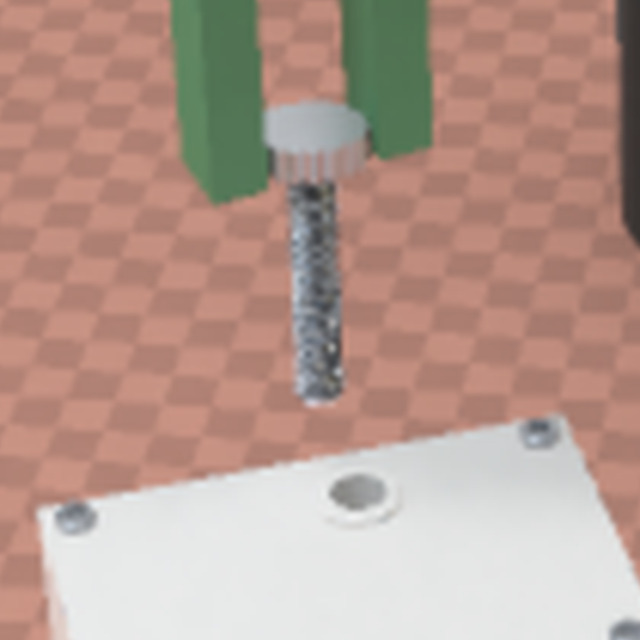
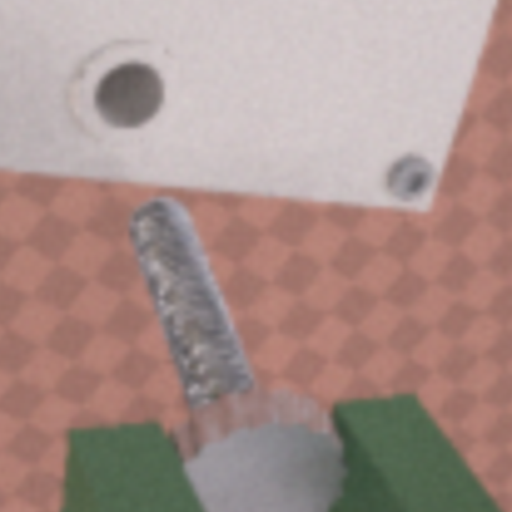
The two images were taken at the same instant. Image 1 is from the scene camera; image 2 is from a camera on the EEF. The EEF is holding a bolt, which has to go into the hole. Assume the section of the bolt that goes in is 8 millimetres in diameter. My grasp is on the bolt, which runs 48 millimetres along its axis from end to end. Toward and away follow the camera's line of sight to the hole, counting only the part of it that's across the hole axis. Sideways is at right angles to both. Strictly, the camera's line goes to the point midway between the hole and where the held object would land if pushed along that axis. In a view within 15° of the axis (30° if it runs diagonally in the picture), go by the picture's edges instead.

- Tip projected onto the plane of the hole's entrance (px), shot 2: x=131, y=178
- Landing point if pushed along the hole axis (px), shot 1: x=324, y=453
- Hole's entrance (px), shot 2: x=129, y=95
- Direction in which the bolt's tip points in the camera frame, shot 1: [0.01, 0.91, 0.41]
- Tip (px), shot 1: x=320, y=393

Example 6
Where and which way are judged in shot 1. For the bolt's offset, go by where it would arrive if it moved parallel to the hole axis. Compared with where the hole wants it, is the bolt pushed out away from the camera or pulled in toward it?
Pushed out

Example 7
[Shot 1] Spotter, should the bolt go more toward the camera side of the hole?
Yes

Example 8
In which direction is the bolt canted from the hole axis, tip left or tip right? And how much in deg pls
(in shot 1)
Left, 1 degree
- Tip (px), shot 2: x=157, y=221

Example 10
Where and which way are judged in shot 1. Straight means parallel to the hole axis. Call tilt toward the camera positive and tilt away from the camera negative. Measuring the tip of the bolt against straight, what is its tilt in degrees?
+7°

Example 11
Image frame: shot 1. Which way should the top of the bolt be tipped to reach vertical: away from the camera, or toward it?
toward

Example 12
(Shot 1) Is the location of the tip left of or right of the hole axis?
Left

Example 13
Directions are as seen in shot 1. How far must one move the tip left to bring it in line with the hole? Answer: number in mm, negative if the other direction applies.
-5.2
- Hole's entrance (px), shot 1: x=358, y=492
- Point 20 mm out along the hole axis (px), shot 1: x=352, y=391
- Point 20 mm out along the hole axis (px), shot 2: x=177, y=164
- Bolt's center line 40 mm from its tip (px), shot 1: x=311, y=171
